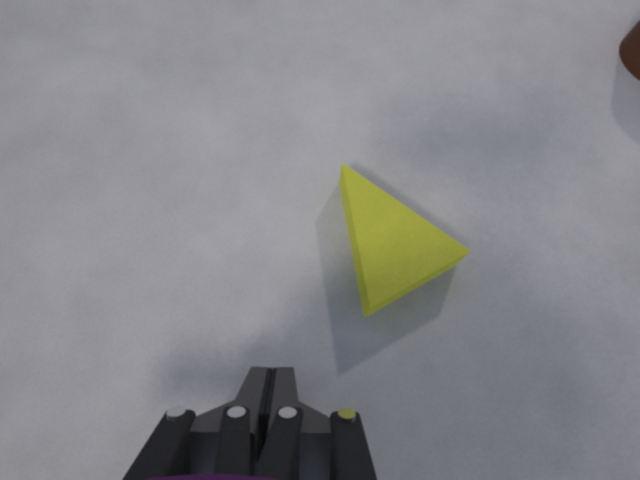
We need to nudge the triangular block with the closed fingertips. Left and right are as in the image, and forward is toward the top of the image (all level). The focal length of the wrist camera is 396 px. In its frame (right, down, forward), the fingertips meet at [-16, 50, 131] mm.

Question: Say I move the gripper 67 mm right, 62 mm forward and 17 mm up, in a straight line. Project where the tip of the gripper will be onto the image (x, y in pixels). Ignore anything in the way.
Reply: [461, 204]

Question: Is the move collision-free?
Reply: No
